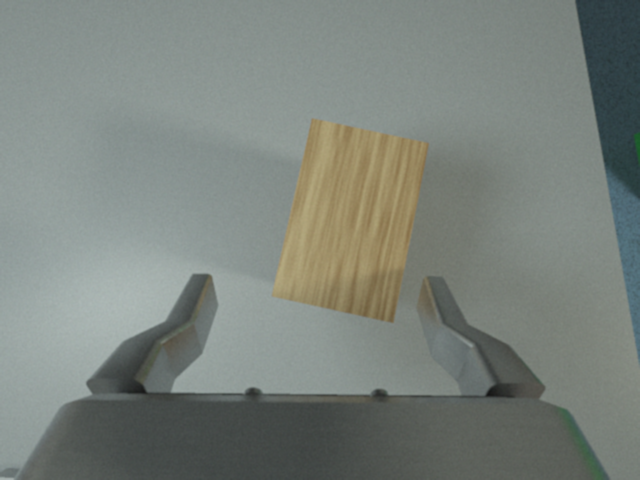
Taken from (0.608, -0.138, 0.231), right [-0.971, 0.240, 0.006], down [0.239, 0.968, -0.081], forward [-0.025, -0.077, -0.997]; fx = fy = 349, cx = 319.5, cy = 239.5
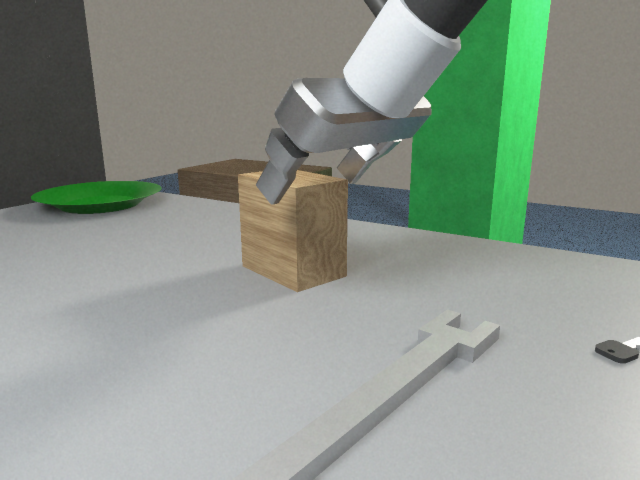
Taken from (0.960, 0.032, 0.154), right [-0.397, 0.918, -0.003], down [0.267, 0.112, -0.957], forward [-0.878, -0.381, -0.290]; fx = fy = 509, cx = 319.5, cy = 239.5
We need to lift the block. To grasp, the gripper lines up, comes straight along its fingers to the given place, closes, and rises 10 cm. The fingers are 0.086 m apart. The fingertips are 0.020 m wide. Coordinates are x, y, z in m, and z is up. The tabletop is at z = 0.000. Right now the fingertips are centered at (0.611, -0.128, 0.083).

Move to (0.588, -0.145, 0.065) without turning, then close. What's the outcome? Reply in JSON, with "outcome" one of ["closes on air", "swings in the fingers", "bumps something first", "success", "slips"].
{"outcome": "success"}
